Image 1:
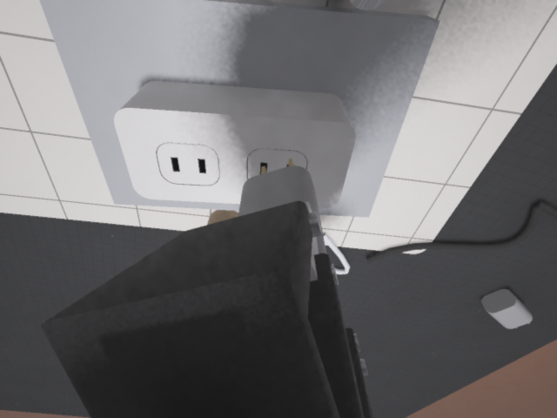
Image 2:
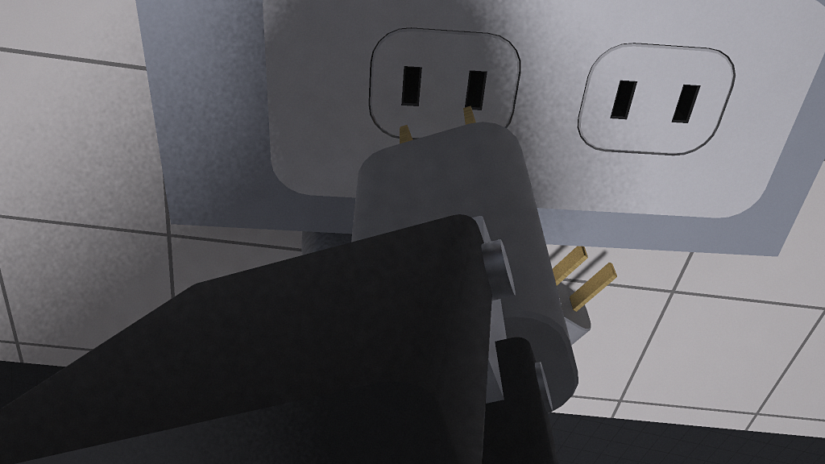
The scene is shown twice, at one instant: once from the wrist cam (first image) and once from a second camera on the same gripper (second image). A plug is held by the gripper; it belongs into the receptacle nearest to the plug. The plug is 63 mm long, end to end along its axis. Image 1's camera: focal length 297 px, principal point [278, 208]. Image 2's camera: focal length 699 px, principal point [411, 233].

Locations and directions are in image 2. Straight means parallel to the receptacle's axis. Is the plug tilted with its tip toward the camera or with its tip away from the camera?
It's tilted 2° with its tip toward the camera.
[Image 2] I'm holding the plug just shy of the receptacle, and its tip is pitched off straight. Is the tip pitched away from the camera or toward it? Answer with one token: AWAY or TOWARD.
TOWARD
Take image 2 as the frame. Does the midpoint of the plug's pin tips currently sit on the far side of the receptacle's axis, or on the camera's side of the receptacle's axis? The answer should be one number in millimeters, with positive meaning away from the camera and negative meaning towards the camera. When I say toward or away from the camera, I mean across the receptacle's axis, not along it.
5.5
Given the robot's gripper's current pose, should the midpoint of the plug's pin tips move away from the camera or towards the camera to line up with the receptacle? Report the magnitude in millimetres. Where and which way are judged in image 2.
5.5 mm towards
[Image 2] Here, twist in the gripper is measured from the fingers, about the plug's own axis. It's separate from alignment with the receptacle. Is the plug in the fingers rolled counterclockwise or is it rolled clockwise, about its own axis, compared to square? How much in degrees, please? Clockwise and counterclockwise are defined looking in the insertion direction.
0°
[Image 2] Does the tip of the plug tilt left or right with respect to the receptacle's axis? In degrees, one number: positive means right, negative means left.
0
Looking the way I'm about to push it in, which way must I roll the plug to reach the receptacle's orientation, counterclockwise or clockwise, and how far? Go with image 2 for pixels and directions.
Clockwise, 22°.
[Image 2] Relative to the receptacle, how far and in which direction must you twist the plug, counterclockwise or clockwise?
Twist it 22° clockwise.
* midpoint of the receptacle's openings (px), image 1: [276, 170]
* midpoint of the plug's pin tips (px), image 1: [278, 167]
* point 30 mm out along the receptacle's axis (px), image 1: [276, 210]
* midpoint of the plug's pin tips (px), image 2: [439, 129]
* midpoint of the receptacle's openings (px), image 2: [443, 88]
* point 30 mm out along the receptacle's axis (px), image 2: [452, 165]
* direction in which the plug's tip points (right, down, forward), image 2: [-0.01, -0.62, 0.79]
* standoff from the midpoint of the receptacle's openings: 6.4 mm
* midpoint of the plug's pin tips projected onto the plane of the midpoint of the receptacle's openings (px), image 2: [438, 114]
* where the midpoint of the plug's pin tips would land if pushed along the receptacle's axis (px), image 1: [278, 160]
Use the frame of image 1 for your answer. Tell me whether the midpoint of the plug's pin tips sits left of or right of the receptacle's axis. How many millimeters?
0.9 mm right
